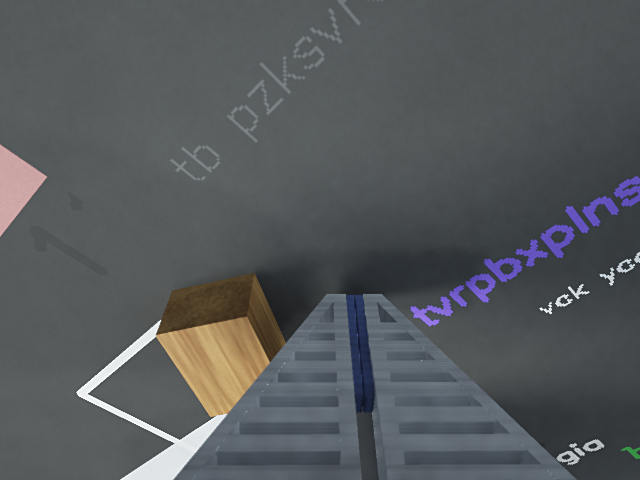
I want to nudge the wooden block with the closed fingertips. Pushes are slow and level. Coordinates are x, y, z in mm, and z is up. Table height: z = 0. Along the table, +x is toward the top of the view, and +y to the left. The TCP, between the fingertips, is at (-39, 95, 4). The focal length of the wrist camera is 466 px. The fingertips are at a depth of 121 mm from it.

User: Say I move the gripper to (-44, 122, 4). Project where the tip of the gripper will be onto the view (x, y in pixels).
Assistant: (251, 317)

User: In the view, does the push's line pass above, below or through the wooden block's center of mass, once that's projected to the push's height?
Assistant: Above it

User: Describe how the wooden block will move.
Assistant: It slides, and turns counterclockwise by about 40° (seen from above).

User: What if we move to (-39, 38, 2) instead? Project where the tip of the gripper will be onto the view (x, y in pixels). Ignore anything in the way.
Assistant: (567, 295)

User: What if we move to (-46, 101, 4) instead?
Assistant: (332, 320)

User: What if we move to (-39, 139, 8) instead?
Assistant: (182, 313)

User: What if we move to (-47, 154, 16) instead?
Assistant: (117, 358)
